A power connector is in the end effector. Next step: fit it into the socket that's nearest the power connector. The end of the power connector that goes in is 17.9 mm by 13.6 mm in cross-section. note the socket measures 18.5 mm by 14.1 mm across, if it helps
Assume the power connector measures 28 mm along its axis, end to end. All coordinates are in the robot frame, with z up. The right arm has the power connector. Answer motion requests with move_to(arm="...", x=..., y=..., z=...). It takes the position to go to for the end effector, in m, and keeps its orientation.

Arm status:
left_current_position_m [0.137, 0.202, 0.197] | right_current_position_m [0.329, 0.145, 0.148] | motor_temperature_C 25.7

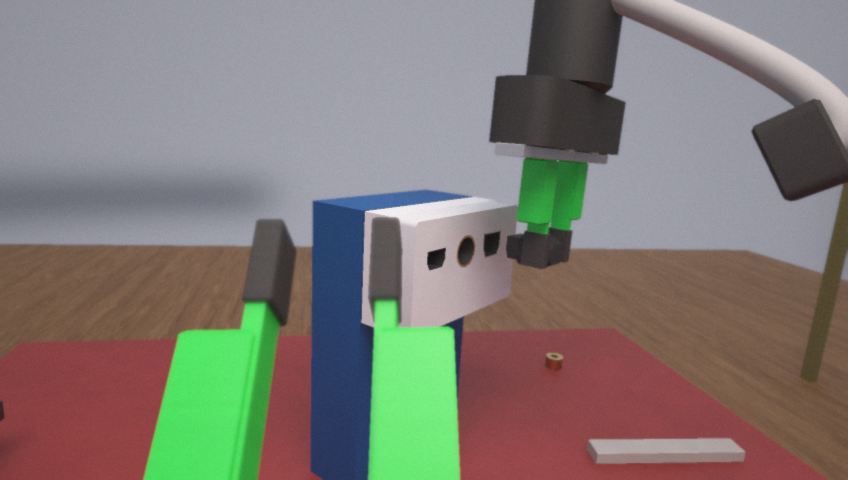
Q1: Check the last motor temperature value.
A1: 25.7 C
